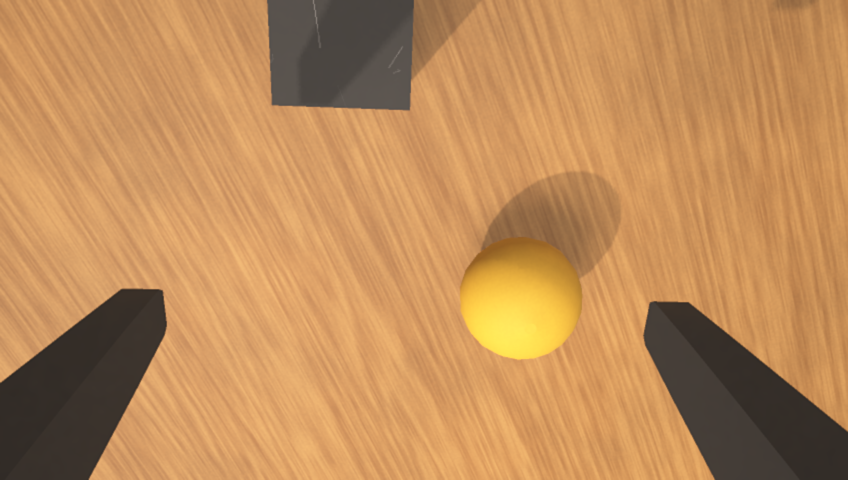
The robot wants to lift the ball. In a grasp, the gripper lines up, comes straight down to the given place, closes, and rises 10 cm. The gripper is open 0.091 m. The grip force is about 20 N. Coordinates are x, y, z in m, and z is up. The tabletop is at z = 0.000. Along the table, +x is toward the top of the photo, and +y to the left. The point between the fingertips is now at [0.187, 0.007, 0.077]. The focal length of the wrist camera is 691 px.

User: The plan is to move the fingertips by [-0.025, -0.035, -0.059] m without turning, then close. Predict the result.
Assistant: It's held firmly, and lifts cleanly.
